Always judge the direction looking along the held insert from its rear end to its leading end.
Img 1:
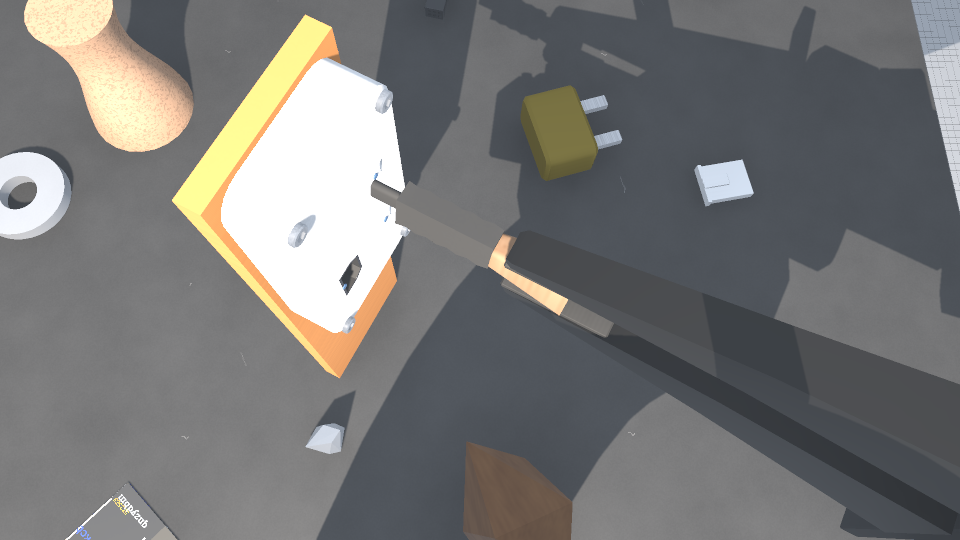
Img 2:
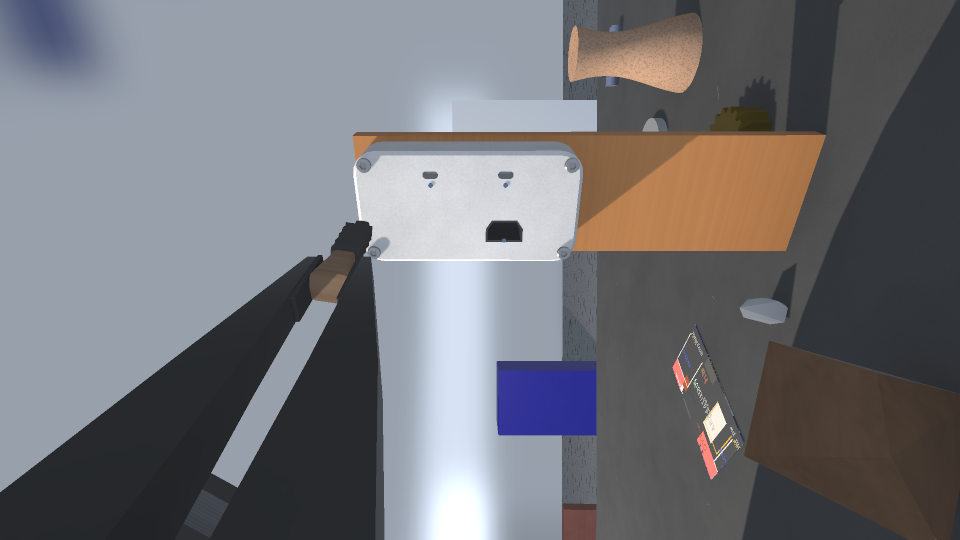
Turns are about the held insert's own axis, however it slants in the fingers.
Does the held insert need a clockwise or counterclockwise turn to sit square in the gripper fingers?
counterclockwise
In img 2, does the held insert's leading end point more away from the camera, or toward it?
away
